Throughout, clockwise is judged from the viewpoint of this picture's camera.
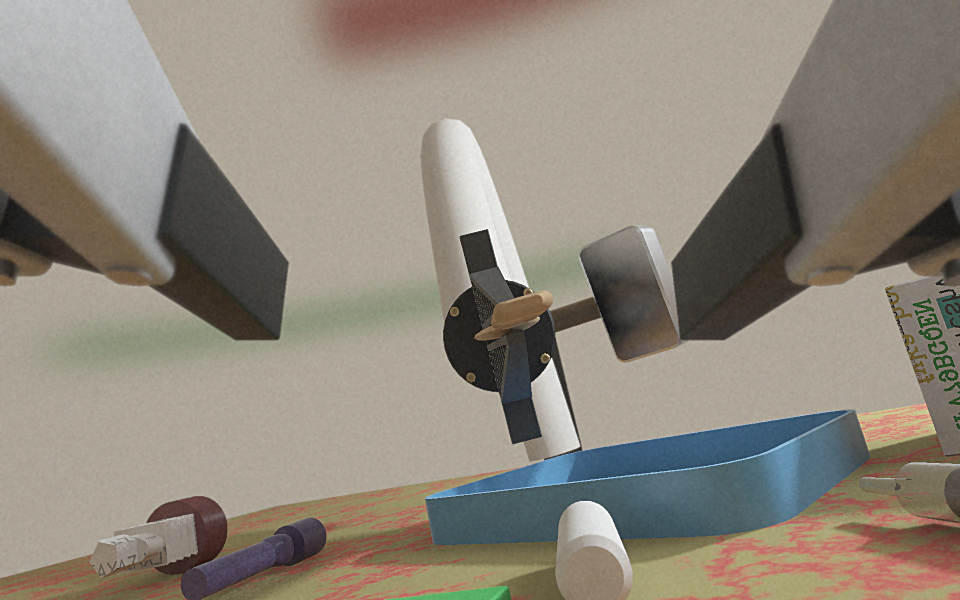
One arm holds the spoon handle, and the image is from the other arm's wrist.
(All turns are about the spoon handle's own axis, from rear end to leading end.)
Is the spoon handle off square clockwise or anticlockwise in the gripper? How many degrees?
anticlockwise, 2 degrees

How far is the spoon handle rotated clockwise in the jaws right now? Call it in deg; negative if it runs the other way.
-2
